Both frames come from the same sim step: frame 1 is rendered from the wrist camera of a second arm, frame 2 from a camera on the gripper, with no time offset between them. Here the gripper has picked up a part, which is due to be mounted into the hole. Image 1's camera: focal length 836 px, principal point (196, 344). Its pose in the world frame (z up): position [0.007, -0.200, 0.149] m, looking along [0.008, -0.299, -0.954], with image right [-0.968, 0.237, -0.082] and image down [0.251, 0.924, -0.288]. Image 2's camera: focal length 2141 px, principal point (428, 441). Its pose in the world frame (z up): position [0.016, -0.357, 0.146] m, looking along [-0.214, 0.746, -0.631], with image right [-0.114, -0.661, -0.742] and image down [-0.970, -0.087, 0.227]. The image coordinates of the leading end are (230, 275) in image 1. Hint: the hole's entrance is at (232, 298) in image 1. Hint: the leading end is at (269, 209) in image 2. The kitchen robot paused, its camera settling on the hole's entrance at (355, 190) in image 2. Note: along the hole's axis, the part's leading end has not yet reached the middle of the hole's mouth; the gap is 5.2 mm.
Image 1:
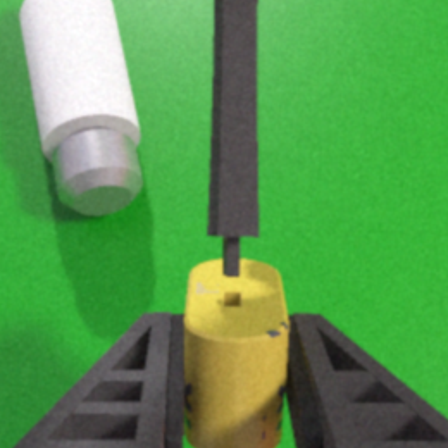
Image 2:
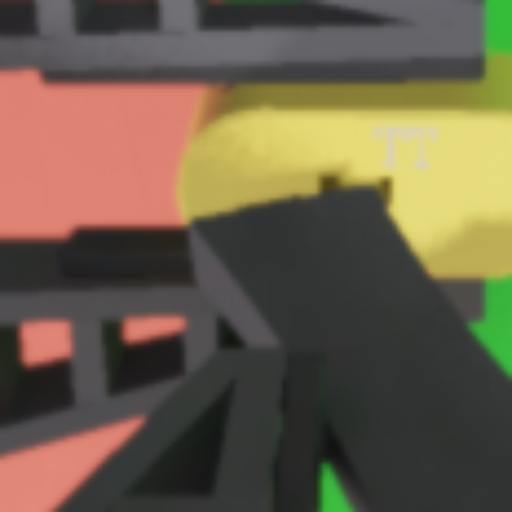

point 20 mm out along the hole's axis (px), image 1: (236, 140)
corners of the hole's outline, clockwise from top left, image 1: (223, 290), (240, 291), (241, 306), (223, 306)
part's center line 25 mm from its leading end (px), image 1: (233, 58)
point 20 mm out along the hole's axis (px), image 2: (351, 295)
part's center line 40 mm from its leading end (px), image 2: (440, 451)
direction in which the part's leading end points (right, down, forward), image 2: [-0.30, -0.42, 0.86]
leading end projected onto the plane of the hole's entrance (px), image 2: (272, 184)
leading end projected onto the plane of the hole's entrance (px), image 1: (229, 316)
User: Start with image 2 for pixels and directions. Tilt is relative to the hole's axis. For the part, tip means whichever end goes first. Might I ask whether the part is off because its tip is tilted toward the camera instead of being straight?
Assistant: No
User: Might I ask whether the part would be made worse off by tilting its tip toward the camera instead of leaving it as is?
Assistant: No
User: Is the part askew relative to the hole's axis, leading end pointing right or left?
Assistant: left
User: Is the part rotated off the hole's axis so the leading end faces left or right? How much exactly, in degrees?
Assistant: left, 16°
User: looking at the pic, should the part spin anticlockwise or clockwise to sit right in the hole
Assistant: clockwise
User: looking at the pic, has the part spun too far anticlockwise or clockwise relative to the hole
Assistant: anticlockwise
